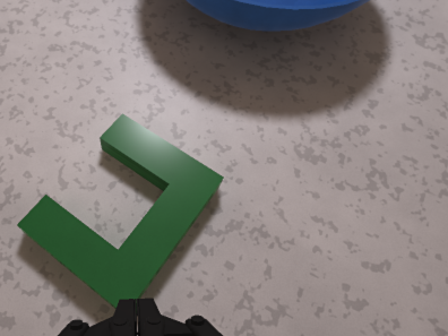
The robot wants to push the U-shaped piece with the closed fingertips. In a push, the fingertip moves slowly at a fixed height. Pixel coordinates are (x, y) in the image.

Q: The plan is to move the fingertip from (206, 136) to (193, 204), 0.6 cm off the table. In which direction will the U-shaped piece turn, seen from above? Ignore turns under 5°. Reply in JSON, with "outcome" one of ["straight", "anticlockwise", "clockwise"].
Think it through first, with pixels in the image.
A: In the image, it goes mostly down.
The center of mass is at (132, 211).
The push's line passes right of the center of mass.
Pushing down, right of the center of mass, turns it clockwise.
Answer: {"outcome": "clockwise"}
